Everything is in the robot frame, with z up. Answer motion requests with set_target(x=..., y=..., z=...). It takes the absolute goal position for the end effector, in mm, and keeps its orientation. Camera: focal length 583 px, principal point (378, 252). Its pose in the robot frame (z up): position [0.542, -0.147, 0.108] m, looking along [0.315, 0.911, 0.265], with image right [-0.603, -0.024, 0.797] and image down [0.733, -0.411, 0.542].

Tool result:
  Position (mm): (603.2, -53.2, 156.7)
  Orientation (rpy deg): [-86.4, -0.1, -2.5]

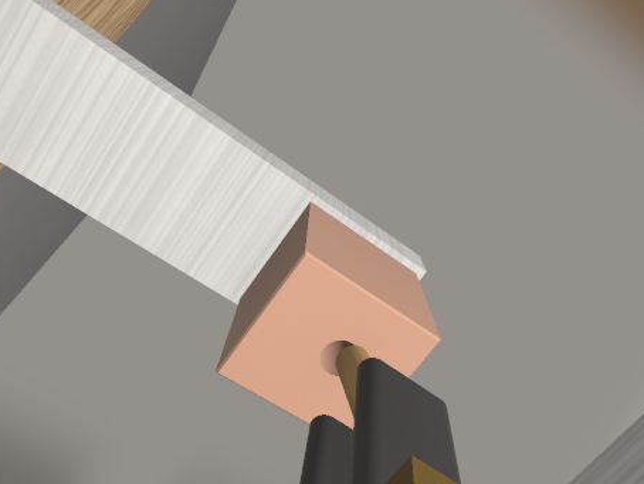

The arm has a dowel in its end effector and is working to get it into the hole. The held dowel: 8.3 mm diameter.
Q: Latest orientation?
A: [-86.4, -0.1, -2.5]
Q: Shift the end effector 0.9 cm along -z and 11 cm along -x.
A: set_target(x=493.2, y=-53.2, z=147.7)
